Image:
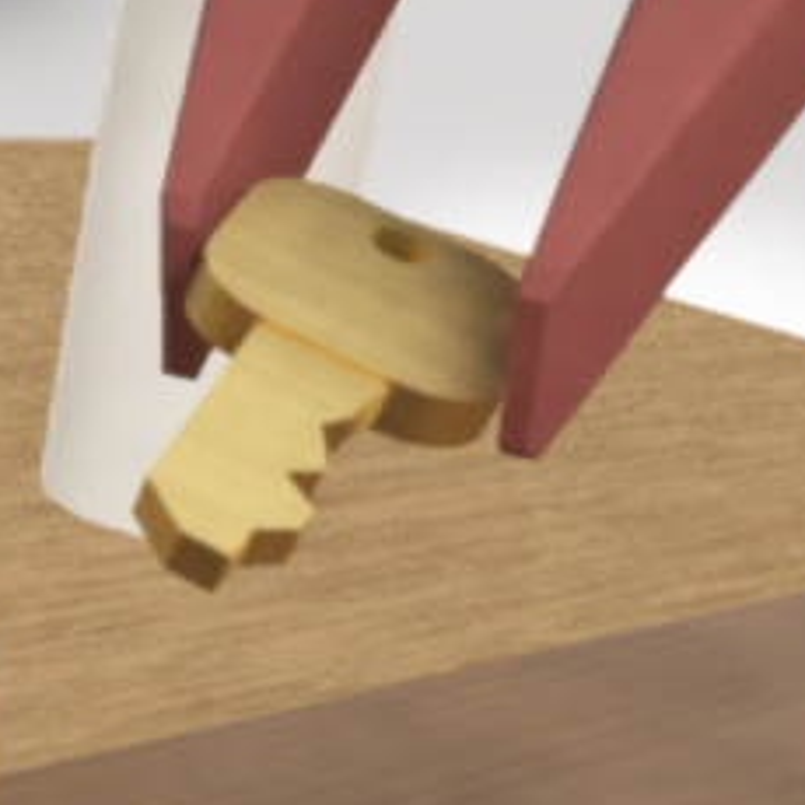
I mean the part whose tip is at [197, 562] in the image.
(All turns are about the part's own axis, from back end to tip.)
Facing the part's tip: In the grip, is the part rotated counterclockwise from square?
no
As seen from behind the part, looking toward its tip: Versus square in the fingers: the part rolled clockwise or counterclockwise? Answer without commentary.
counterclockwise
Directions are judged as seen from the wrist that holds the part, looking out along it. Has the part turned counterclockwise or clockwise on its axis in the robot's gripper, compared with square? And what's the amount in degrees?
counterclockwise, 15°
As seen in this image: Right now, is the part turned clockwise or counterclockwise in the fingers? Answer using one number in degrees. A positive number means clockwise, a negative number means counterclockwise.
15
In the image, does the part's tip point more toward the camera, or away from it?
toward
